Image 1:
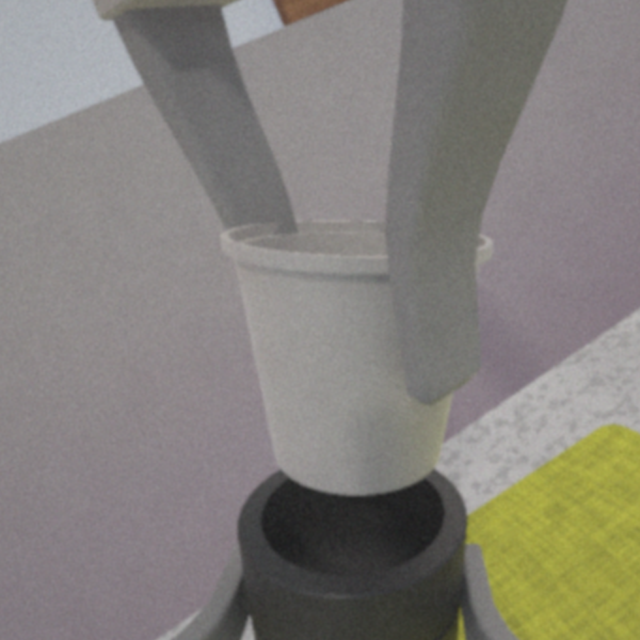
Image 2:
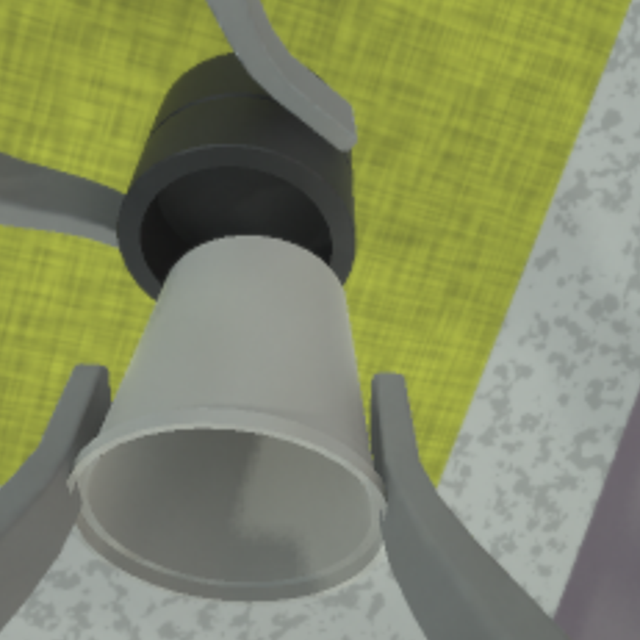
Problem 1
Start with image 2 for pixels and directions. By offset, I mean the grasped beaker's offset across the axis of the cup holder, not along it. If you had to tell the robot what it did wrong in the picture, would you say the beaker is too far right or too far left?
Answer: I'd say it's too far right.

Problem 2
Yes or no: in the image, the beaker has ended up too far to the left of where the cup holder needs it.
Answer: No

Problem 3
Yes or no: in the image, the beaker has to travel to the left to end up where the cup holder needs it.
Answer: Yes

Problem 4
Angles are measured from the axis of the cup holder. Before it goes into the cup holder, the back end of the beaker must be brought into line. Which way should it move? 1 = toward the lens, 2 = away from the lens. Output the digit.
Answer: 1

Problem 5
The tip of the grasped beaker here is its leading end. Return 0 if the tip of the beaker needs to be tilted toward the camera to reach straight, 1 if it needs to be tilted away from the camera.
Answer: 1

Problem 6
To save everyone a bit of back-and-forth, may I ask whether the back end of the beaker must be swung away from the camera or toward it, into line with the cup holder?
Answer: Toward

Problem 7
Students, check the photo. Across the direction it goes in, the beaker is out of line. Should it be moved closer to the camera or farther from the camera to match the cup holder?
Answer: Closer

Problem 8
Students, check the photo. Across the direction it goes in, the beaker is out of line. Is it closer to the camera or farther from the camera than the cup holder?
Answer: Farther
